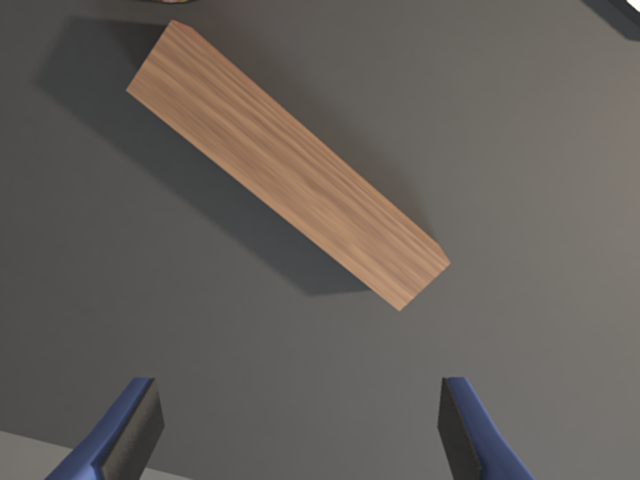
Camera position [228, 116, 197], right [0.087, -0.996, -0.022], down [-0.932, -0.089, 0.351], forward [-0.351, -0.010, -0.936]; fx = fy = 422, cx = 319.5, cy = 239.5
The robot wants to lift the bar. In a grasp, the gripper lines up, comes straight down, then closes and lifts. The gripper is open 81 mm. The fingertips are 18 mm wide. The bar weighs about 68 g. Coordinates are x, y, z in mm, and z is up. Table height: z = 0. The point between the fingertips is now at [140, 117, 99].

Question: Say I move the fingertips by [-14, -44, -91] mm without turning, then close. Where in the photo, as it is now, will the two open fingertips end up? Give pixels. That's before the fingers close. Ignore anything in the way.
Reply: [315, 304] and [476, 303]

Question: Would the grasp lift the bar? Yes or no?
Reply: No
